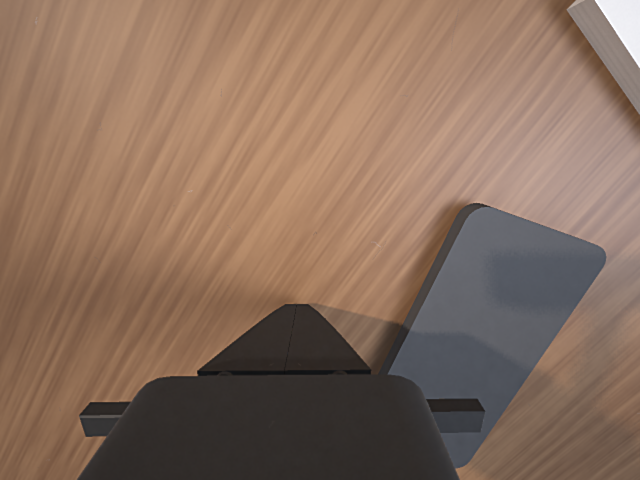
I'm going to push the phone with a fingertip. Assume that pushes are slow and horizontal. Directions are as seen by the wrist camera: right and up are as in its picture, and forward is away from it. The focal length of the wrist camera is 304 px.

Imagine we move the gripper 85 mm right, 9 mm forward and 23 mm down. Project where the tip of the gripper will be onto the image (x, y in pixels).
(451, 348)

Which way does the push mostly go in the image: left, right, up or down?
right

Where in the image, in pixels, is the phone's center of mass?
(464, 353)

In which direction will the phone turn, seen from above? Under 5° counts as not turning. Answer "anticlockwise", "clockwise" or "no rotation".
no rotation
